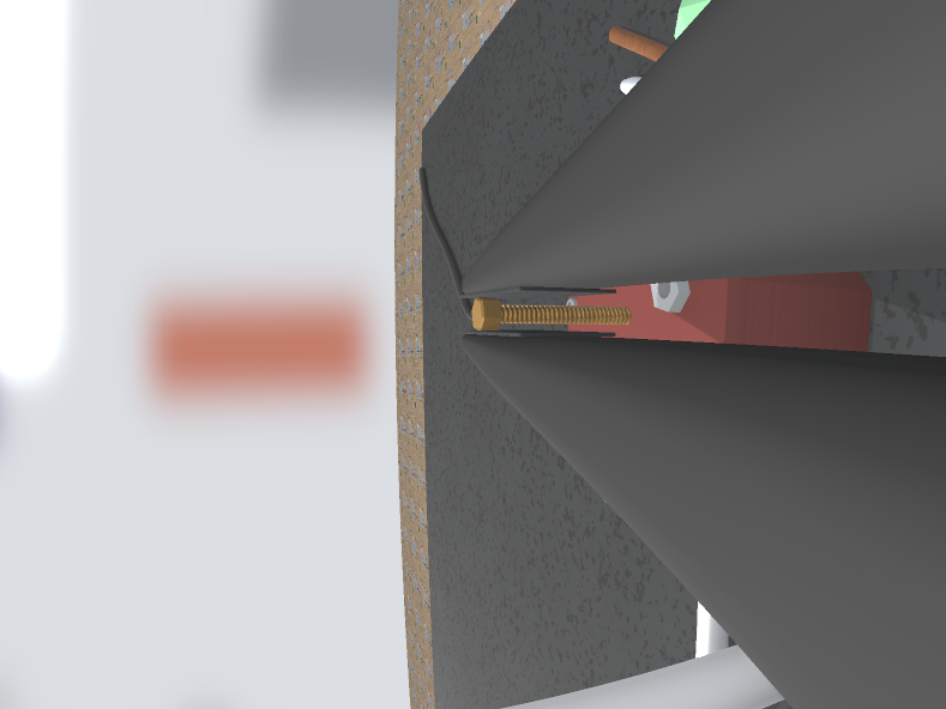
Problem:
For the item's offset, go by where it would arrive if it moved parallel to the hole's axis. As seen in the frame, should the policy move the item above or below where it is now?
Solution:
Above
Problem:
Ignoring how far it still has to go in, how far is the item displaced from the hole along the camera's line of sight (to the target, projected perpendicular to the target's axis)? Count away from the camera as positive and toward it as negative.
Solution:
-2 mm
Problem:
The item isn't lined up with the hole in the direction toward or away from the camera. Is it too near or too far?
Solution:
Too near
